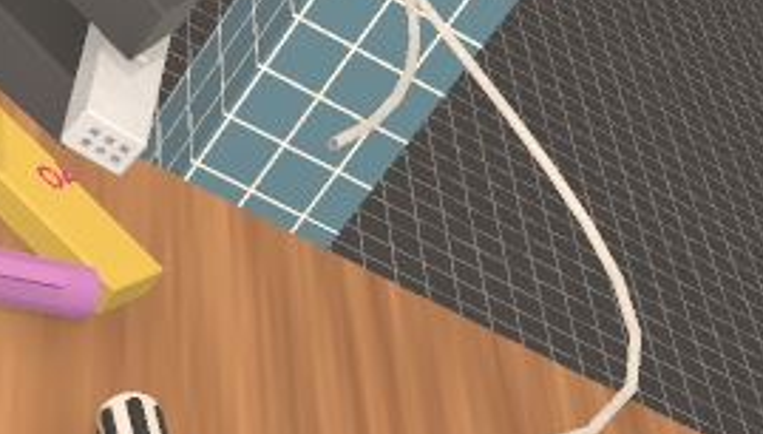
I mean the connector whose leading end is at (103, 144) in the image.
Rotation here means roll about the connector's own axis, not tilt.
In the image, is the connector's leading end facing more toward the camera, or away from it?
Toward
